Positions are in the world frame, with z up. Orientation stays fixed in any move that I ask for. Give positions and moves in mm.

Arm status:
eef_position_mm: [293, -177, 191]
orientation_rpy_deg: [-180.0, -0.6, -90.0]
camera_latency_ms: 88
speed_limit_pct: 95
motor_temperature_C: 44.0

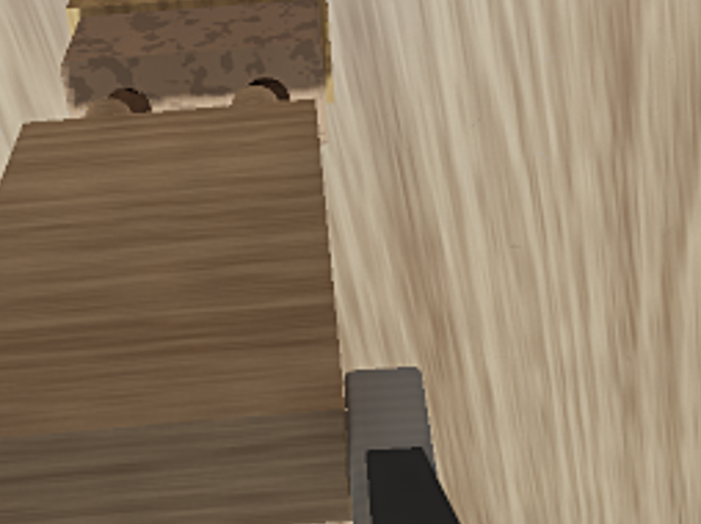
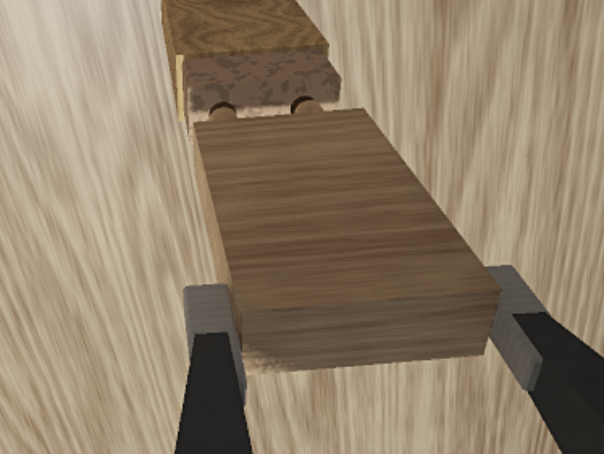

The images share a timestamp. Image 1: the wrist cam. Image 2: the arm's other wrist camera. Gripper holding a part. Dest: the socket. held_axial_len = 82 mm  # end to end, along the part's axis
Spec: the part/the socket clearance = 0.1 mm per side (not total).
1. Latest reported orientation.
[-180.0, -0.6, -90.0]

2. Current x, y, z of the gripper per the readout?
[293, -177, 191]
